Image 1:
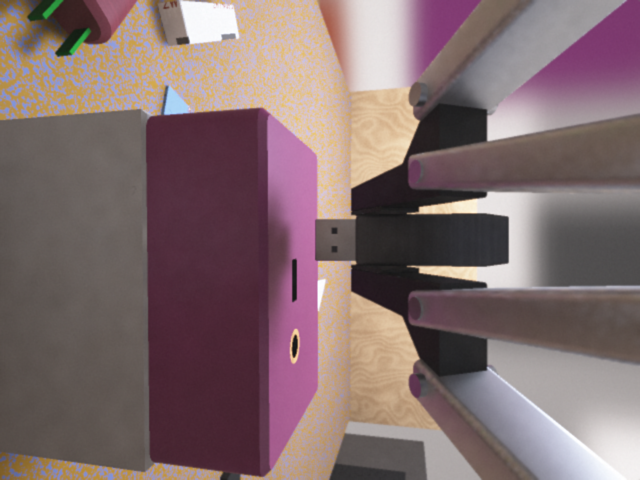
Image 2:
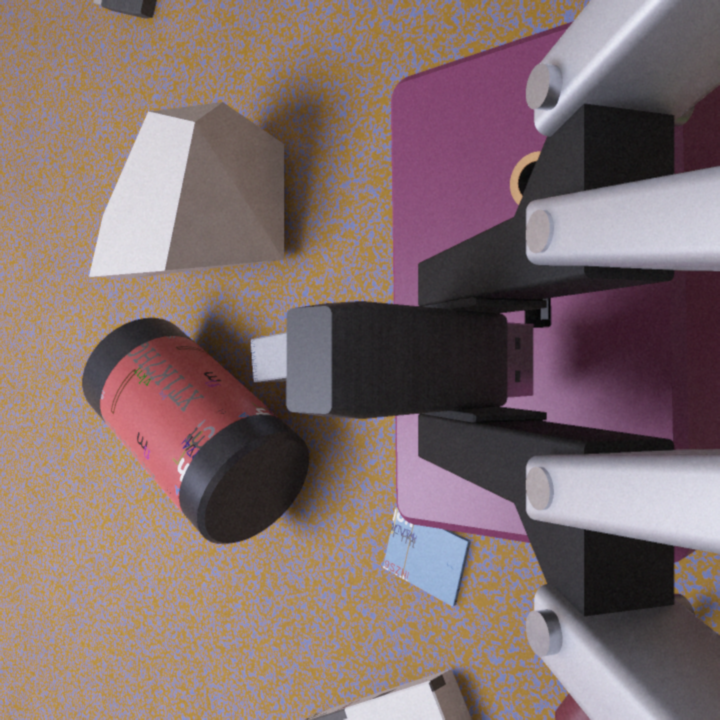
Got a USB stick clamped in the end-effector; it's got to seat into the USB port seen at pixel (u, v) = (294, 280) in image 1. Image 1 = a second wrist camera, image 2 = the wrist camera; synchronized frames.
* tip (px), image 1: [316, 240]
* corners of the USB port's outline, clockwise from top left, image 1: [291, 259], [296, 258], [296, 299], [292, 302]
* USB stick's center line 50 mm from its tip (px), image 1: [499, 240]
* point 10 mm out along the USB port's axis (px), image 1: [327, 280]
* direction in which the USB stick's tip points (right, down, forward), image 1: [-0.98, 0.00, 0.21]
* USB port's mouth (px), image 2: [537, 292]
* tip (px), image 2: [522, 359]
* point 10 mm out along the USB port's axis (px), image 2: [509, 287]
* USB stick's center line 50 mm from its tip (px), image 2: [316, 359]
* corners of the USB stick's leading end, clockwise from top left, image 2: [510, 324], [534, 324], [534, 395], [510, 395]
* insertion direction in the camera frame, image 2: [0.65, 0.00, 0.76]
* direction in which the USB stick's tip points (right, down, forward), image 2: [0.65, 0.00, 0.76]
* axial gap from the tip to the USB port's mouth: 7.0 mm
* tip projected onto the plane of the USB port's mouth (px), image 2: [541, 359]
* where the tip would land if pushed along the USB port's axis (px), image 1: [293, 240]
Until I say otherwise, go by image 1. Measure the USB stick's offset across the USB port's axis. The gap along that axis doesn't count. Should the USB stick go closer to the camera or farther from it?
Farther
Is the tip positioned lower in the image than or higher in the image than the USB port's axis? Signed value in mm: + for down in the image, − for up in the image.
-12.0
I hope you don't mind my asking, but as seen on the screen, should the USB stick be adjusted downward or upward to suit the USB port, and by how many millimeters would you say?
Downward, 12.0 mm
